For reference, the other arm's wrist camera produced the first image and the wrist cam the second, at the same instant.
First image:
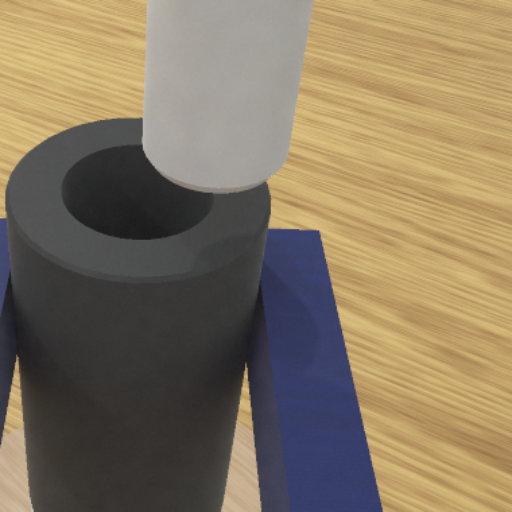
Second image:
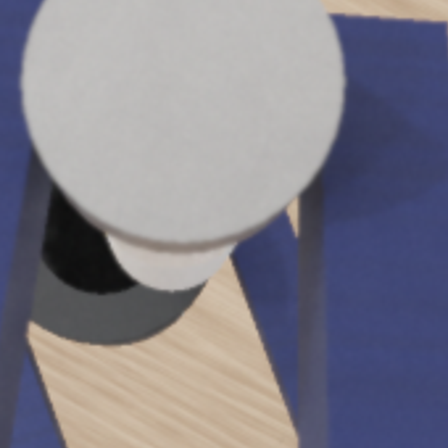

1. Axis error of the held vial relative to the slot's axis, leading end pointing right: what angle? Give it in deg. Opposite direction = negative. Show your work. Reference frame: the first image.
Leading end at (214, 153)
10 mm back along its center line: (224, 50)
If it were straight, that would be at (225, 50)
The difference has a component of 0.6 px left
At about 12.44 px/mm, that's 0.6 / 12.44 = 0.0 mm
Its back end leans asin(0.0 / 10) = 0° that way
Final answer: 0
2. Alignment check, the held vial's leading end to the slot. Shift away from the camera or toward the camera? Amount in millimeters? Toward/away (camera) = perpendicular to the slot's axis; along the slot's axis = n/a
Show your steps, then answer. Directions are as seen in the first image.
Leading end at (214, 153), slot at (138, 189)
Gap along the axis ≈ 6.8 mm
Pushed straight in, it lands at (207, 214)
Its miss has a component of 19.8 px toward the camera
Scale that way ≈ 6.58 px/mm
Offset = 19.8 / 6.58 = 3.0 mm
Final answer: 3.0 mm away
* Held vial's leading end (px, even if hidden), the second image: (171, 229)
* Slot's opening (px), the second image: (102, 225)
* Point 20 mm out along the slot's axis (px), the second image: (96, 211)
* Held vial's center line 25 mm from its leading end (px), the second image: (173, 210)
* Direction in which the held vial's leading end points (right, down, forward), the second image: [0.00, 0.05, 1.00]
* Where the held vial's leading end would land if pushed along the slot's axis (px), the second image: (171, 233)
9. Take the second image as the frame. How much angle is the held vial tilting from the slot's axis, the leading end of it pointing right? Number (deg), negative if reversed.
0
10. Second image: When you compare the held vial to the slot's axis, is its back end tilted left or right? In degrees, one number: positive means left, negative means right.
0
